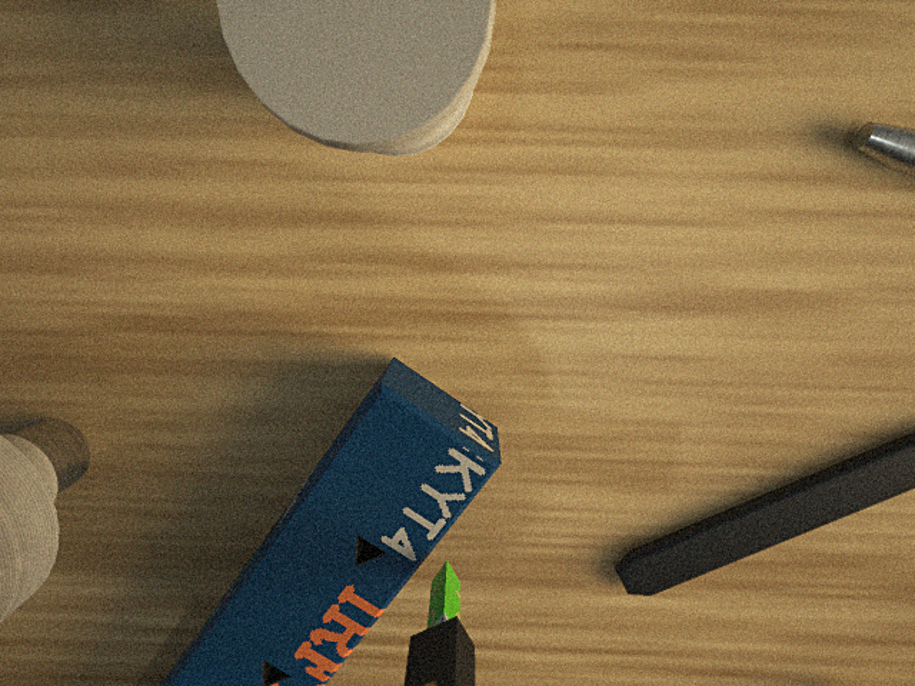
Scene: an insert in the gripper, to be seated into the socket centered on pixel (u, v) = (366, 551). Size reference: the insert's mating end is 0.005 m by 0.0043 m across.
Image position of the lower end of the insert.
(446, 574)
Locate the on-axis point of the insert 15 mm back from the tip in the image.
(442, 636)
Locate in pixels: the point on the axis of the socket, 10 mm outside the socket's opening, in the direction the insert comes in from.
(355, 589)
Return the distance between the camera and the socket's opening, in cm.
10.9 cm
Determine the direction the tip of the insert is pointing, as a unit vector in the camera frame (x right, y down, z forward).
[0.02, -0.23, 0.97]
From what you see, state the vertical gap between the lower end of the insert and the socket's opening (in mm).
0.8
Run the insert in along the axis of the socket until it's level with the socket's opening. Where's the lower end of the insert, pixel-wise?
(446, 571)
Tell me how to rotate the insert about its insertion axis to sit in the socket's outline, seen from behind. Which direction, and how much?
Counterclockwise, 27.0 degrees
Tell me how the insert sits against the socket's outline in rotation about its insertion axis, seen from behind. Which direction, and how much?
Clockwise, 27.0 degrees
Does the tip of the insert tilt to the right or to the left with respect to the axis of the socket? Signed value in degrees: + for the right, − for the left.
-0.1
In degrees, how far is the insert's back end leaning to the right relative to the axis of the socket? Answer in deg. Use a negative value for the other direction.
0.1
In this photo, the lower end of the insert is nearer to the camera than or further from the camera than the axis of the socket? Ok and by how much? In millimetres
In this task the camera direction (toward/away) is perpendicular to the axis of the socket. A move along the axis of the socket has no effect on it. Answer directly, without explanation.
1.1 mm further
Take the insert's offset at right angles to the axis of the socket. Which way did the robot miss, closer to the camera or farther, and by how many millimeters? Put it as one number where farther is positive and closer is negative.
+1.1 mm
